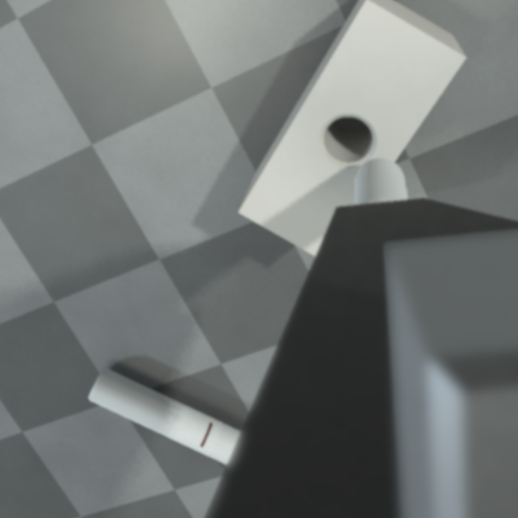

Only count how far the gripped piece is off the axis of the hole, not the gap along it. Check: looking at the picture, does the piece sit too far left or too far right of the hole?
Too far right
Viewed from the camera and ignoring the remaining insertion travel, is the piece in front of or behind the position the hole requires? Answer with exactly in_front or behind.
behind
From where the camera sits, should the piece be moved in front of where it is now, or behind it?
in front
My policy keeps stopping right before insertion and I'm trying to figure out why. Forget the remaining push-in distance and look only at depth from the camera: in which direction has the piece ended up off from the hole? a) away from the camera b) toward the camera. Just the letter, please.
a
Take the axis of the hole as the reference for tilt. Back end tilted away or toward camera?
toward
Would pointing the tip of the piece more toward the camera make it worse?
No
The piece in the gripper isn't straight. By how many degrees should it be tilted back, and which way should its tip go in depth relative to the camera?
5°, tip toward the camera
